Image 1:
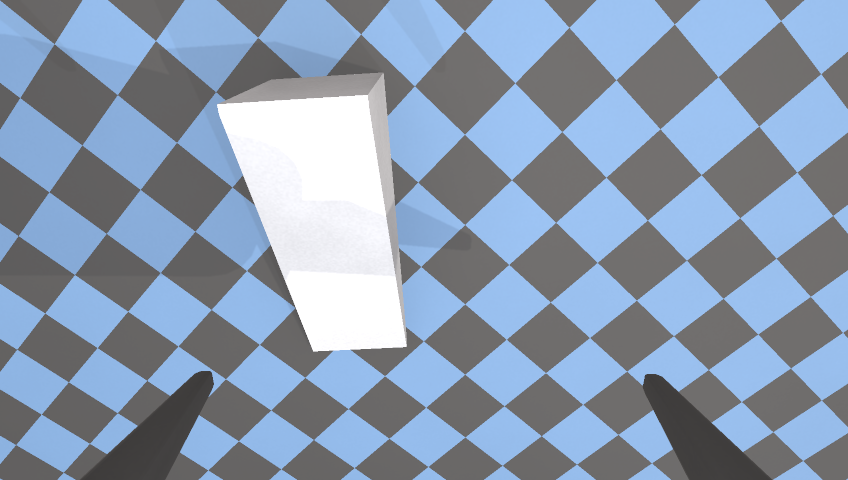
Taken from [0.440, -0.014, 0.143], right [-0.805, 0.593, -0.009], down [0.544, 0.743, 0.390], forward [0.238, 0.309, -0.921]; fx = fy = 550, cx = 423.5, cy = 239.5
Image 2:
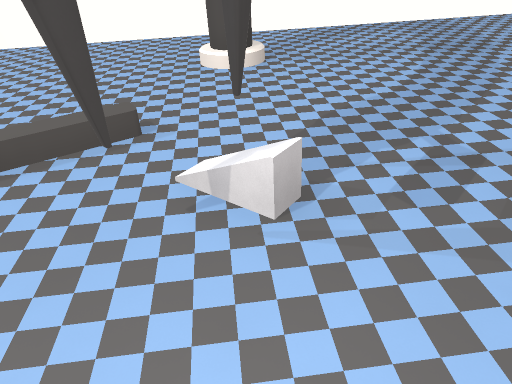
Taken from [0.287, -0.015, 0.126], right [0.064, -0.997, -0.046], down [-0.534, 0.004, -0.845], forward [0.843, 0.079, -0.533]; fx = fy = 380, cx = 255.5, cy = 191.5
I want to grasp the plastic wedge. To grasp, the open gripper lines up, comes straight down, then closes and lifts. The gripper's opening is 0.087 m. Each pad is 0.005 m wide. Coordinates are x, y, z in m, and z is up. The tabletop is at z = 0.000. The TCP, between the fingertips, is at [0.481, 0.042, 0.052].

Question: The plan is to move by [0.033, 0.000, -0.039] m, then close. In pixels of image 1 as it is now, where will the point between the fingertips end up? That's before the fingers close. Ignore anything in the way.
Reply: [334, 347]

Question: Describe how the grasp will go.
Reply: The fingers miss it, and close on air.

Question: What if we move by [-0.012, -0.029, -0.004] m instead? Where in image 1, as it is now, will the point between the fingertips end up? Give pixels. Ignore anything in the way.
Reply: [386, 233]

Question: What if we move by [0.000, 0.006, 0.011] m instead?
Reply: [445, 438]

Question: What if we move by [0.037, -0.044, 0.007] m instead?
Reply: [120, 340]

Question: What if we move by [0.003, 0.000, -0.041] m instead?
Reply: [418, 292]

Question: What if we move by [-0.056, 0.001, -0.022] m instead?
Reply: [637, 193]
